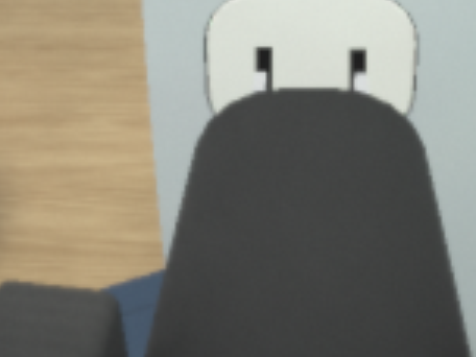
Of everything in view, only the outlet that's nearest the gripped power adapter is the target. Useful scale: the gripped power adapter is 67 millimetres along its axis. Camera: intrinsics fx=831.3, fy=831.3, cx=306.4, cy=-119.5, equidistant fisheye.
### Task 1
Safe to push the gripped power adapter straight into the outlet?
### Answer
Yes. It's lined up and straight, so guide it straight in.
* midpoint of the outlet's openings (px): (310, 71)
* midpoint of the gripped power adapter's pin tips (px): (310, 93)
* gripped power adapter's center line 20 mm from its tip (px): (309, 179)
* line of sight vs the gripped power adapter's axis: 28 deg
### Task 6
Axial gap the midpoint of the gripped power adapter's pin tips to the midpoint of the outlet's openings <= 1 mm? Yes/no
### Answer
no
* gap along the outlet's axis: 6.3 mm
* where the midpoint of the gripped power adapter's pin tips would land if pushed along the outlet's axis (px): (310, 71)
